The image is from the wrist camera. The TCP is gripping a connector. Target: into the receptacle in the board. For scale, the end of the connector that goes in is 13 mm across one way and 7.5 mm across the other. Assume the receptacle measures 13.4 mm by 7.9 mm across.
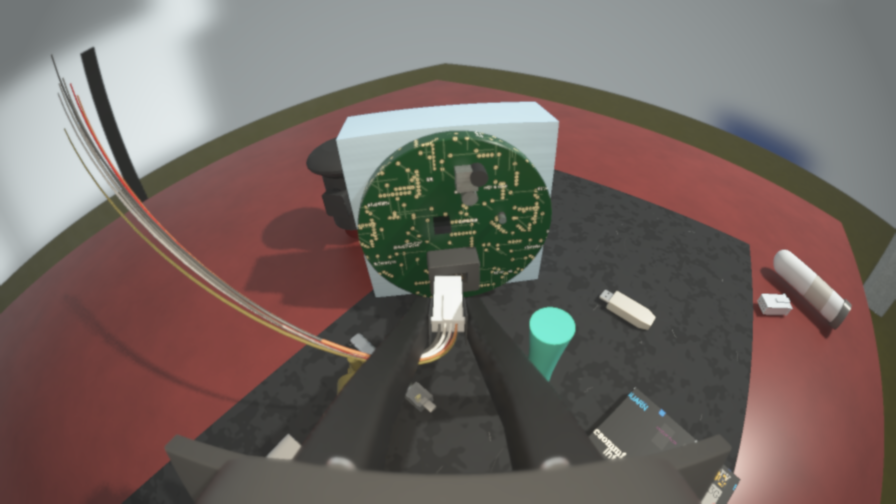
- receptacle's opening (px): [454, 279]
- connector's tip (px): [447, 281]
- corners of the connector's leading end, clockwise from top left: [434, 276], [461, 276], [460, 286], [435, 286]
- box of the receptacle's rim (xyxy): [441, 272, 467, 286]
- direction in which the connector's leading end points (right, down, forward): [0.00, -0.64, 0.76]
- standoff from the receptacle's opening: 0.8 mm
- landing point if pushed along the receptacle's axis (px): [447, 280]

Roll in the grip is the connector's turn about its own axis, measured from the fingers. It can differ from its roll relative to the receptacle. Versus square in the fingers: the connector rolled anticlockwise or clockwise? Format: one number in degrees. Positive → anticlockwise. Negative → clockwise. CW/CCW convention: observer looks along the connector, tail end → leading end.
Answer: 0.0
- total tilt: 6.0 degrees
